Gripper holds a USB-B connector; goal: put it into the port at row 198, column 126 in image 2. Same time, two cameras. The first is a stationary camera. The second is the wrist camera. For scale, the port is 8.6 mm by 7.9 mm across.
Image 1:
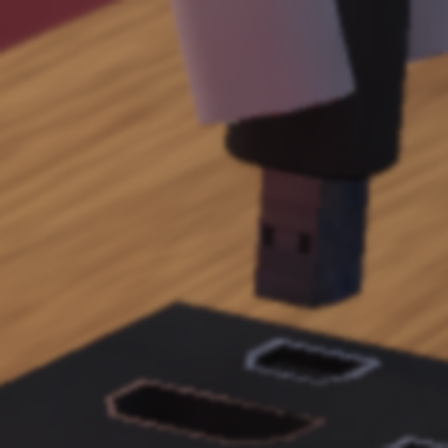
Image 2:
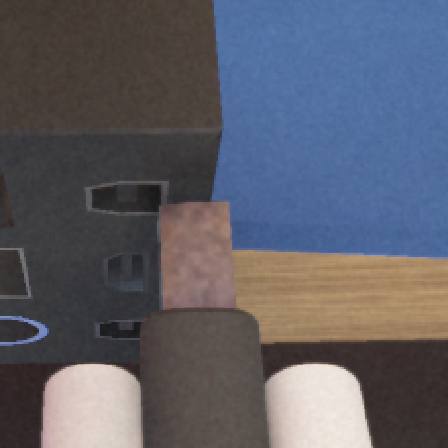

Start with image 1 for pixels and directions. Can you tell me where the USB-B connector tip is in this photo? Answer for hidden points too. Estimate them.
(301, 295)

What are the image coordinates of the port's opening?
(305, 363)

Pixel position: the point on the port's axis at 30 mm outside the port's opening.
(331, 16)

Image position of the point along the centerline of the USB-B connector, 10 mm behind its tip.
(309, 182)

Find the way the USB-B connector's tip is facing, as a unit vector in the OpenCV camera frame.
[-0.07, 0.99, 0.11]

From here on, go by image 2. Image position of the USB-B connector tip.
(191, 214)

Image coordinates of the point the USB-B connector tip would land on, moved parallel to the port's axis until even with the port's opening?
(189, 183)

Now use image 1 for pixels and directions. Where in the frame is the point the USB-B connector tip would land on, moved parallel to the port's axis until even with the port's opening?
(298, 335)

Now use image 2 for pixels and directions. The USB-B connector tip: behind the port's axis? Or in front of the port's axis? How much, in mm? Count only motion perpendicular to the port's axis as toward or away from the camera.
3.9 mm in front

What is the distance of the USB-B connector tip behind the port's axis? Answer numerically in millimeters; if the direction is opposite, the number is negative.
-3.9

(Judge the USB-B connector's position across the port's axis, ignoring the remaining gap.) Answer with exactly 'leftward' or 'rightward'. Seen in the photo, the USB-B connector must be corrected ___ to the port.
leftward
